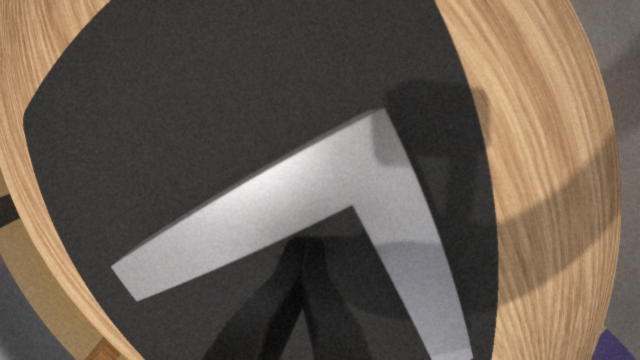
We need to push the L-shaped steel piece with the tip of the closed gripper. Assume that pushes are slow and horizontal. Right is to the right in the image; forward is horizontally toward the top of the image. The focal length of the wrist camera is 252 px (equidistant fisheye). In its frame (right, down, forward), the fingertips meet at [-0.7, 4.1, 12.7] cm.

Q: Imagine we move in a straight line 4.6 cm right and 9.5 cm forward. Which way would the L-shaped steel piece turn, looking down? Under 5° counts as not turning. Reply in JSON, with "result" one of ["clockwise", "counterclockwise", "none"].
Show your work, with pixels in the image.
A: The push goes from [306, 257] to [404, 67].
In the image, it goes mostly up.
The center of mass is at [328, 260]. Projected to the push's height, it's at [328, 247].
The push's line passes left of the center of mass.
Pushing up, left of the center of mass, turns it clockwise.
Answer: {"result": "clockwise"}

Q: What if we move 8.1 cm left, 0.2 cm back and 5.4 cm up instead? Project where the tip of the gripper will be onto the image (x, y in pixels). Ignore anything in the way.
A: [118, 304]

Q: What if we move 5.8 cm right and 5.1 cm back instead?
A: [399, 321]
